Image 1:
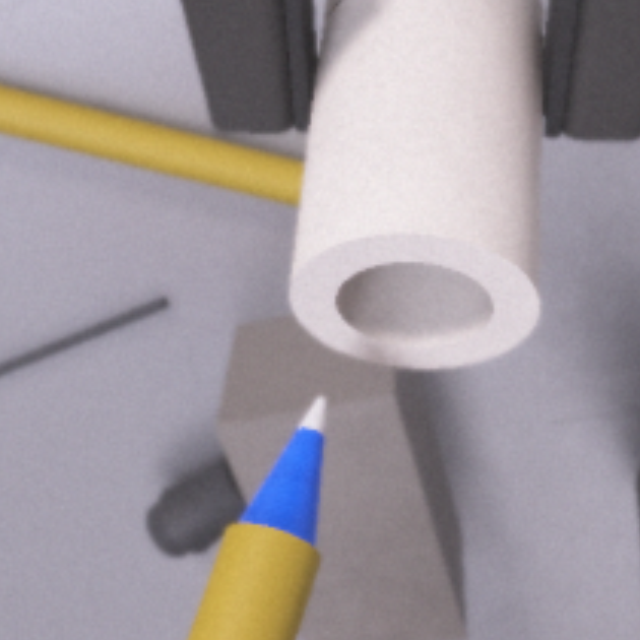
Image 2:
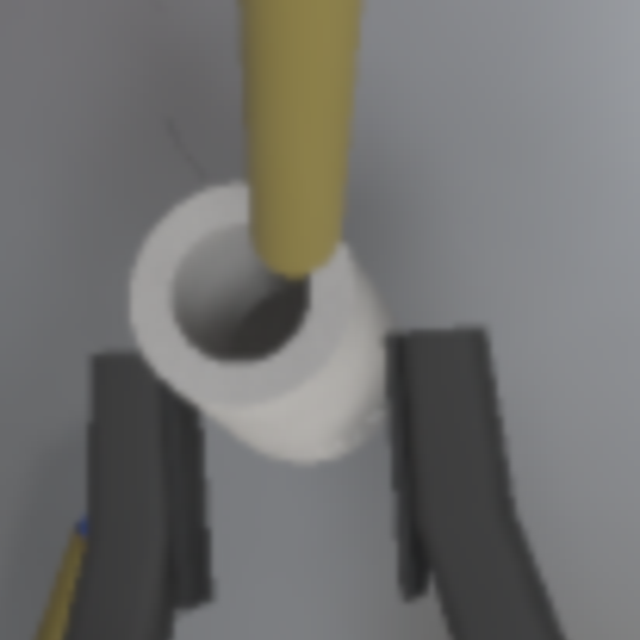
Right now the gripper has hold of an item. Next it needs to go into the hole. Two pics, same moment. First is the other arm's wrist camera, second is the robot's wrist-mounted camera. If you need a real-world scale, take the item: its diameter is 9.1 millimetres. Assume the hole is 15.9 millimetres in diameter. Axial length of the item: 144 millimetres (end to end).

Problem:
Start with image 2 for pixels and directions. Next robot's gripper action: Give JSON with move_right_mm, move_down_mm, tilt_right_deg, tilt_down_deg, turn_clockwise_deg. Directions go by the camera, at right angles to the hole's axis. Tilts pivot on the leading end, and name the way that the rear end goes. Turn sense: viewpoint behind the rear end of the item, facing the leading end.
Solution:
{"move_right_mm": -8.2, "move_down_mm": -0.2, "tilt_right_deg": -11, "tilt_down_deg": 0, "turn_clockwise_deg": 0}
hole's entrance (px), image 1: [414, 307]
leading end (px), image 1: [322, 399]
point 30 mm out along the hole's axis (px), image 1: [394, 592]
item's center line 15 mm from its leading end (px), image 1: [275, 541]
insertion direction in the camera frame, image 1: [0.06, -0.89, 0.44]
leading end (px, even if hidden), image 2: [294, 268]
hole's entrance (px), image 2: [240, 293]
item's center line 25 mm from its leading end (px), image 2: [296, 205]
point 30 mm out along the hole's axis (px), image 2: [175, 225]
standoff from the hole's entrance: 11.2 mm
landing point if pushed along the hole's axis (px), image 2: [314, 292]
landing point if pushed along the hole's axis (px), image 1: [332, 300]
